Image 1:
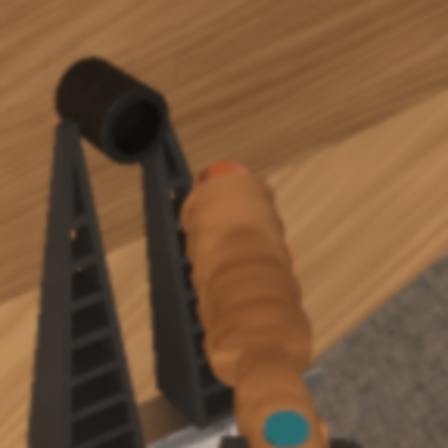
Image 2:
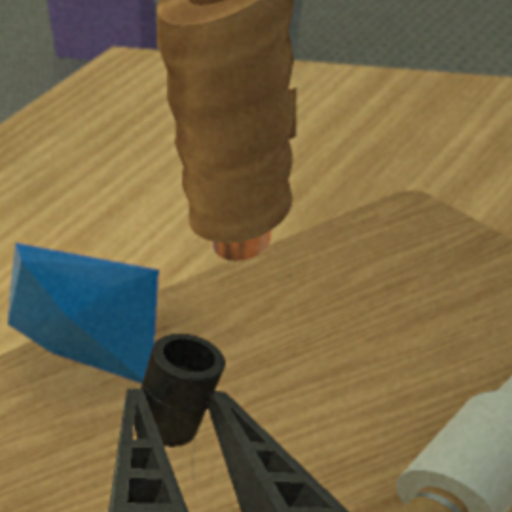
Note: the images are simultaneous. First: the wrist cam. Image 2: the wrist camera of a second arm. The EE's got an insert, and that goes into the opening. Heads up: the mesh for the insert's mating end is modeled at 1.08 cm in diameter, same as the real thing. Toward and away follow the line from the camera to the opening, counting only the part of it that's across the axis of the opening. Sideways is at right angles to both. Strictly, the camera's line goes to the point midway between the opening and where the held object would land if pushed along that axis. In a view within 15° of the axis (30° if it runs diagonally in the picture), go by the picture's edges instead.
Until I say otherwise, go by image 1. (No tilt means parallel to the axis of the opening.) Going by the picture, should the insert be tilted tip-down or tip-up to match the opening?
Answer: tip-down

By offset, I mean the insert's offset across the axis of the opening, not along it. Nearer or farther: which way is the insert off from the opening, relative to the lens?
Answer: Farther

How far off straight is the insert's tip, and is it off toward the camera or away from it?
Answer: 11°, away from the camera

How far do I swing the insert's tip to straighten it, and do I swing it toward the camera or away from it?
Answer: 11°, toward the camera
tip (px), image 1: (221, 182)
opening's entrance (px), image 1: (136, 128)
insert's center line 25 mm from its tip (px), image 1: (241, 270)
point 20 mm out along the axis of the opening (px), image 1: (185, 161)
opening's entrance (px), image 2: (189, 354)
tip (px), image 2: (241, 241)
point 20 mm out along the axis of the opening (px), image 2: (214, 282)
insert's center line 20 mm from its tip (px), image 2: (234, 154)
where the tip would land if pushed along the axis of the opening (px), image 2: (197, 358)
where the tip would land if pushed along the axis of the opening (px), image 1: (144, 130)

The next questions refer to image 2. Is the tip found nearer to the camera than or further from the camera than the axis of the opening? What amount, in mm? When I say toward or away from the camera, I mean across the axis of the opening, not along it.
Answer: 0 mm

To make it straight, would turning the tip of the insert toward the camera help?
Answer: Yes

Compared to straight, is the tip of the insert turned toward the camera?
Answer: No
